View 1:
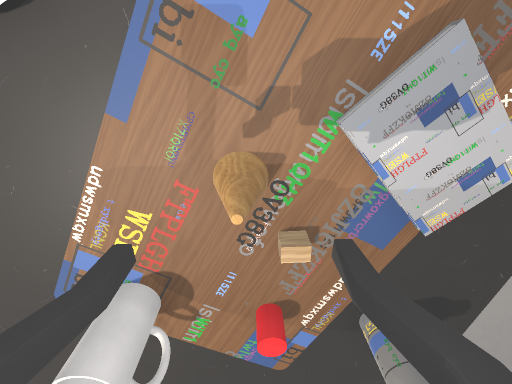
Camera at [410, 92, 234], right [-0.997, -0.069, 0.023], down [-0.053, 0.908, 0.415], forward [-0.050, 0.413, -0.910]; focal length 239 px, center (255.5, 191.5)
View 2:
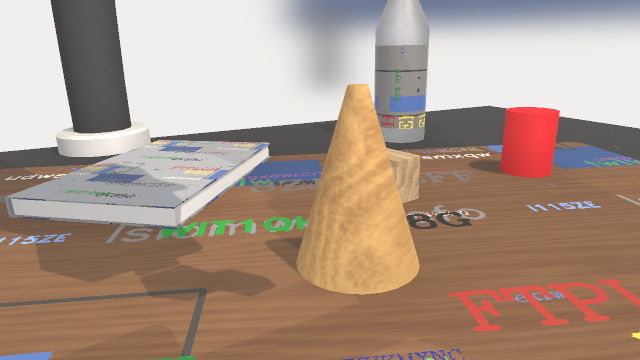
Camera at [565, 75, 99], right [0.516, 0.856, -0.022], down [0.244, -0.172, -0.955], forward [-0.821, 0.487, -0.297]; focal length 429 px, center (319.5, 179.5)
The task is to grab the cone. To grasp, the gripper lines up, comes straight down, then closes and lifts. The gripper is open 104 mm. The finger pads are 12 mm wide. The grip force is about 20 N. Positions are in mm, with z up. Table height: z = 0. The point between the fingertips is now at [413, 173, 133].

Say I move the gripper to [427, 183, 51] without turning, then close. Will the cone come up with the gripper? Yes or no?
Yes

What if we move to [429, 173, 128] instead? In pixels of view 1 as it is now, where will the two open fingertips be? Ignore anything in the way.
[108, 246] and [302, 242]

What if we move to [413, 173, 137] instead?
[130, 258] and [335, 254]

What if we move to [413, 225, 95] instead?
[166, 275] and [303, 272]

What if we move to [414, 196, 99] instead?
[158, 248] and [308, 244]

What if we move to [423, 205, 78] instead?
[157, 240] and [290, 237]

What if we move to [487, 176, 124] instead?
[3, 241] and [195, 237]
